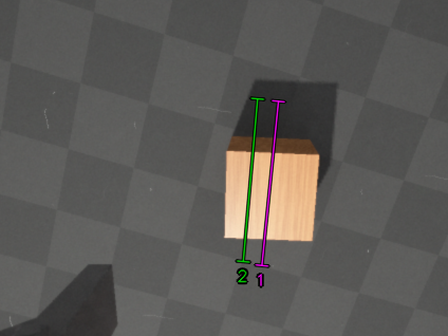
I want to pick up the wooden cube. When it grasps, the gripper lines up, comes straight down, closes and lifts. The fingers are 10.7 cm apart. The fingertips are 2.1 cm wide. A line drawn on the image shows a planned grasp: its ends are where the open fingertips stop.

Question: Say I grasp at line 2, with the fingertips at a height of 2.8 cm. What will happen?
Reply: It's held firmly, and lifts cleanly.
